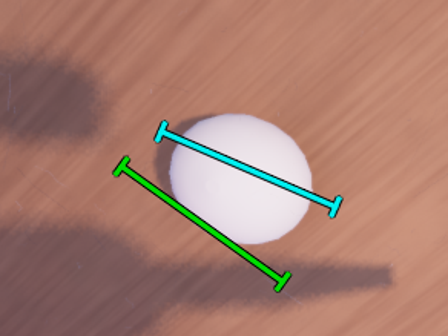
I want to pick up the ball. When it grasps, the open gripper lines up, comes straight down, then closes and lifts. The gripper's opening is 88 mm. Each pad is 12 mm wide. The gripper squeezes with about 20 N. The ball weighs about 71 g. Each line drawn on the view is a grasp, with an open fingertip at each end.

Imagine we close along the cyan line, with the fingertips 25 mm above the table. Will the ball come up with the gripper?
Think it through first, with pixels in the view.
Open fingertips: (161, 131) and (335, 206)
Way in: clear.
The fingers overlap it by 35 mm from their tips.
Width at the pads: 60 mm
Once gripped, the pads press on it head-on.
Weight: about 71 g
Center of mass: (246, 181), 5 mm horizontally from the middle of where it's gripped
The pads can hold that.
Answer: Yes.
